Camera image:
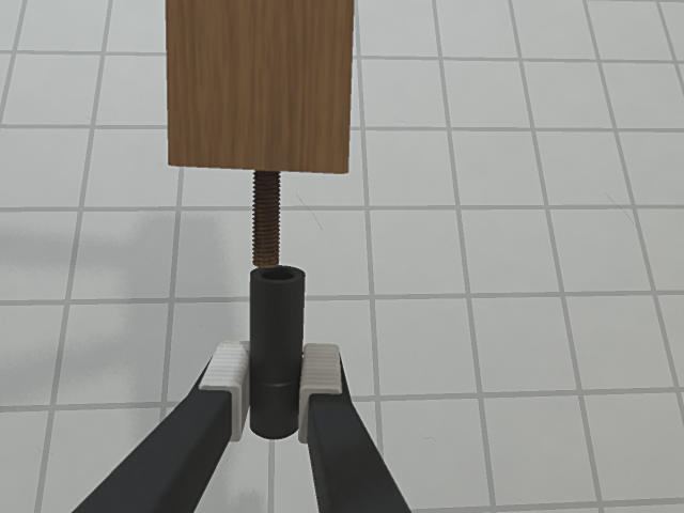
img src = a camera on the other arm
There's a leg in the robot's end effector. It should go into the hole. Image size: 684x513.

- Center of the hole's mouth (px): [277, 273]
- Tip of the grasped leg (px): [265, 263]
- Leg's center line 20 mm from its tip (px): [266, 172]
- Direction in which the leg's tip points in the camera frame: [-0.05, 0.95, 0.29]
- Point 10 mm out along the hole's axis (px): [278, 230]
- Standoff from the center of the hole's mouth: 2.5 mm
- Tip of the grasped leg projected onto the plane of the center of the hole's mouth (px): [265, 274]
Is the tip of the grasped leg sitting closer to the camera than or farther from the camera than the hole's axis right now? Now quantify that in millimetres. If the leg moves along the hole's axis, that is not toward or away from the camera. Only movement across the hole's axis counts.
0.7 mm closer
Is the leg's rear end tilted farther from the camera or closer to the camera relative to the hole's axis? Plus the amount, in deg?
0 degrees
